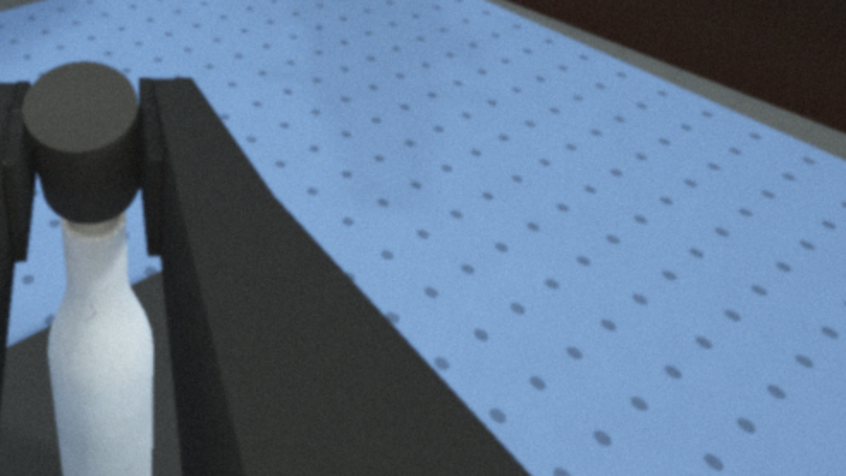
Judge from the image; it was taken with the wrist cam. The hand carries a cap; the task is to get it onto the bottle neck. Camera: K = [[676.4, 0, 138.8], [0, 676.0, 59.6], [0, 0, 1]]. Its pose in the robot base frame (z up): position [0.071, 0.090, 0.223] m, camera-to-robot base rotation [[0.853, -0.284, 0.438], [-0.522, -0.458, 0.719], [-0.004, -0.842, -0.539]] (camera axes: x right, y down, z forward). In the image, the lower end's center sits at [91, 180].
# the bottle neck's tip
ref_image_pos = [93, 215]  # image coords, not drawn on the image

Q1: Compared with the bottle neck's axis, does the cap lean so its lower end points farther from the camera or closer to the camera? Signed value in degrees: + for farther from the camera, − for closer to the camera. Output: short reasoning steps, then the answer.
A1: Lower end at [91, 180]
20 mm back along its center line: [80, 107]
If it were straight, that would be at [85, 83]
The difference has a component of 20.2 px closer to the camera
At about 3.85 px/mm, that's 20.2 / 3.85 = 5.2 mm
Its tail end leans asin(5.2 / 20) = 15° that way, so its lower end points farther from the camera
=> 15

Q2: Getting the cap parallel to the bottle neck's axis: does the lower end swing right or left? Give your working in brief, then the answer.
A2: Lower end at [91, 180]
20 mm back along its center line: [80, 107]
If it were straight, that would be at [85, 83]
The difference has a component of 6.1 px left
At about 6.66 px/mm, that's 6.1 / 6.66 = 0.9 mm
Its tail end leans asin(0.9 / 20) = 3° that way, so its lower end points right
=> Left

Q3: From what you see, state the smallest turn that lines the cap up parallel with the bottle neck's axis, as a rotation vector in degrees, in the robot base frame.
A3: [-13, 9, 0]

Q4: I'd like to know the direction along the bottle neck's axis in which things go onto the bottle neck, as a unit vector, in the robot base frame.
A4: [0.00, 0.00, -1.00]

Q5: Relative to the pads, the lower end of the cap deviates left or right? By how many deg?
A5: 3 deg right

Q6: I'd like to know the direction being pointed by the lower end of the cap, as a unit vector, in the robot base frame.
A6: [0.16, 0.22, -0.96]

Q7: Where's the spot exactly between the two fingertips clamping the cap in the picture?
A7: [86, 124]

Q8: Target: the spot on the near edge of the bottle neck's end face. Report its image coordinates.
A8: [94, 239]

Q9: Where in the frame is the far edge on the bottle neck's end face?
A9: [92, 192]

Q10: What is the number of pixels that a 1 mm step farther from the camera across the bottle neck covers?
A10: 4.2

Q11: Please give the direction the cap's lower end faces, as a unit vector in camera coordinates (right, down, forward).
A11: [0.02, 0.67, 0.74]

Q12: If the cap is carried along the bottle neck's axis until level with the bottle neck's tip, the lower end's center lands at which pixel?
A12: [92, 210]

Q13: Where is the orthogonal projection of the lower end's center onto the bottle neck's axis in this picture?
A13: [91, 184]
